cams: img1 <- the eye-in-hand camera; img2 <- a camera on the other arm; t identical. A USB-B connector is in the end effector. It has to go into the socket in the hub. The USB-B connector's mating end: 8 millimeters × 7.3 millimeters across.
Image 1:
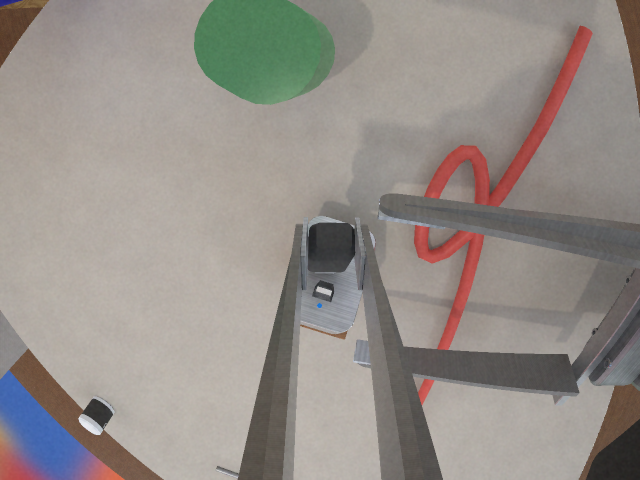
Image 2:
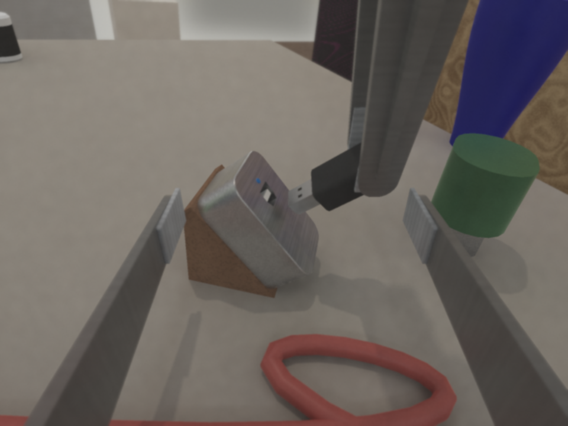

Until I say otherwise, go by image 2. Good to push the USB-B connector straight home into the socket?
No. Roll the USB-B connector 17 degrees clockwise, as seen from its tail end. Move the USB-B connector 7.6 mm toward the top of the picture and 6.6 mm to the near side. Then push it straight in.
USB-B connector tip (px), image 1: [324, 265]
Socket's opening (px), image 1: [324, 290]
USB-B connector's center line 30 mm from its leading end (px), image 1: [331, 244]
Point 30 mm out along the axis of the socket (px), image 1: [331, 276]
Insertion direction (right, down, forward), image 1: [-0.07, 0.30, 0.95]
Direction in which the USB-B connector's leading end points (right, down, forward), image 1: [-0.07, 0.30, 0.95]
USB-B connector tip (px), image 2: [293, 204]
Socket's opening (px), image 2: [268, 194]
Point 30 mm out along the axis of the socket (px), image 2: [338, 156]
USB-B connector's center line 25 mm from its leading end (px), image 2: [350, 174]
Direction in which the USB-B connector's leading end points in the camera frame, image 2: [-0.79, 0.40, 0.47]
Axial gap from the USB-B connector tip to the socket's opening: 3.9 mm
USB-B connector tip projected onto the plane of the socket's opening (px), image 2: [285, 208]
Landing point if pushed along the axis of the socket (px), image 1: [323, 267]
